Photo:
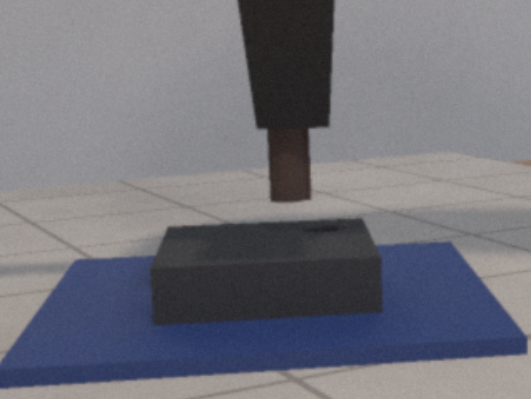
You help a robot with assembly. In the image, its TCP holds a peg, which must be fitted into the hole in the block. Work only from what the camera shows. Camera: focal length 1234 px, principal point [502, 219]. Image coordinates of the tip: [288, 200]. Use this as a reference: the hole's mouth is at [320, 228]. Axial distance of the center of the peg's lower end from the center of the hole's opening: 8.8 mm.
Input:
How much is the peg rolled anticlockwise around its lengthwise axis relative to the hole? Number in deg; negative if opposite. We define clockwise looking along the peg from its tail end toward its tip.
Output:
-3
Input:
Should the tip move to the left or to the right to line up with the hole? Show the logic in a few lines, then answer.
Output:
Tip at [288, 200], hole at [320, 228]
Gap along the axis ≈ 8.8 mm
Pushed straight in, it lands at [289, 233]
Its miss has a component of 31.5 px to the left
Scale that way ≈ 3.9 px/mm
Offset = 31.5 / 3.9 = 8.1 mm
Final answer: right
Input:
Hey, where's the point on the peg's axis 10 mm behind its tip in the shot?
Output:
[286, 161]
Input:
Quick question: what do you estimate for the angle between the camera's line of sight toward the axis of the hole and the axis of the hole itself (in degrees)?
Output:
80
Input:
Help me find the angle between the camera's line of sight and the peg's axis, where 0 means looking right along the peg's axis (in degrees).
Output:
81
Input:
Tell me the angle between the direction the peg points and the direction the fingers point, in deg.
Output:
0
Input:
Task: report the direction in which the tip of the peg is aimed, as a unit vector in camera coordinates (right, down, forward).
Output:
[0.01, 0.98, 0.17]
